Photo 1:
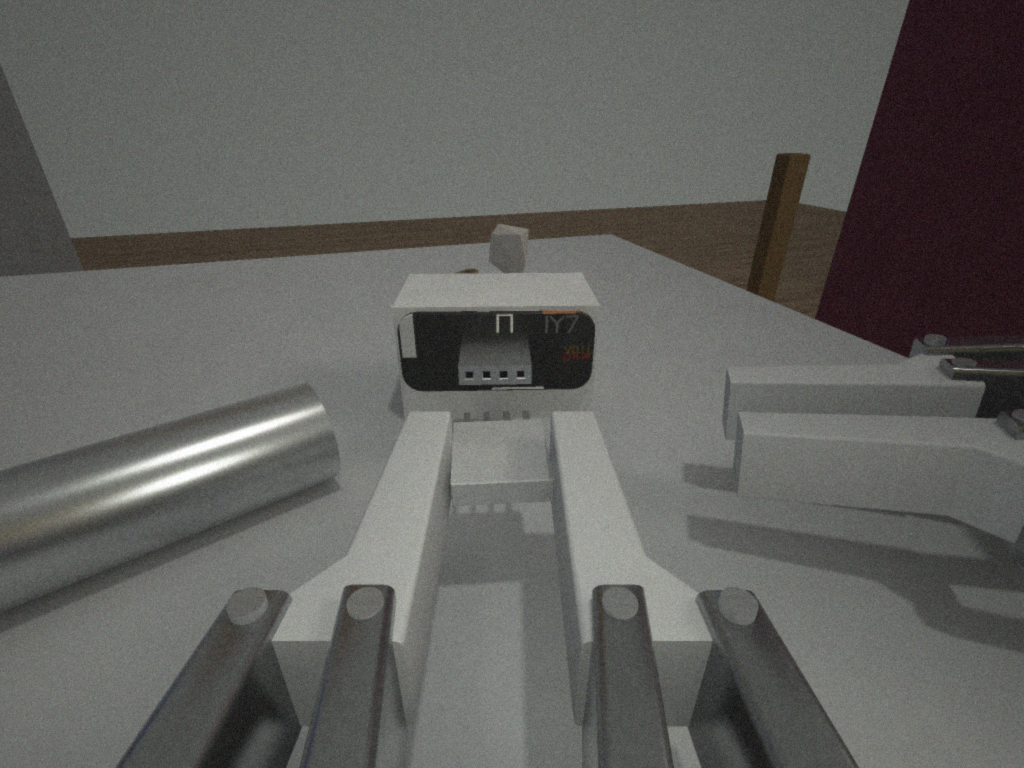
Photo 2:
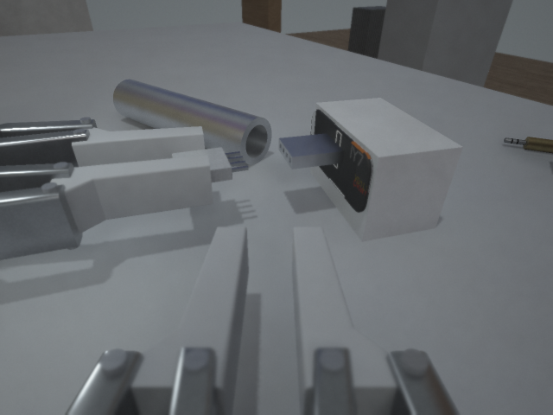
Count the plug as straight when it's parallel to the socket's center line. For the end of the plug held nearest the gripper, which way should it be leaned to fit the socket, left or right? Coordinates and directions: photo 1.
left
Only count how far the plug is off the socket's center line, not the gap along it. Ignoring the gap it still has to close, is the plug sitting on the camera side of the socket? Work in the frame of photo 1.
No
